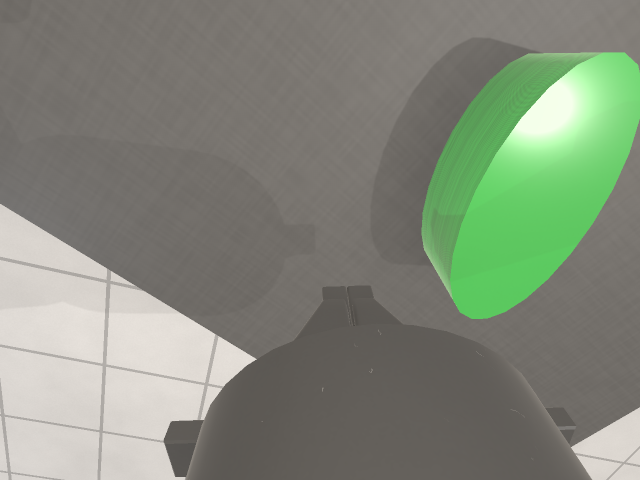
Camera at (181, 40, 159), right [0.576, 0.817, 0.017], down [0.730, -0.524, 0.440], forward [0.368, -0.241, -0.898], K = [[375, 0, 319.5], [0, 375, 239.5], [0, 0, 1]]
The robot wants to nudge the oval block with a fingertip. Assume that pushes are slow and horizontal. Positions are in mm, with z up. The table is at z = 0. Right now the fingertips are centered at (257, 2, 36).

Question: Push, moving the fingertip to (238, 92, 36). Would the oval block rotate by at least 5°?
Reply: Yes.
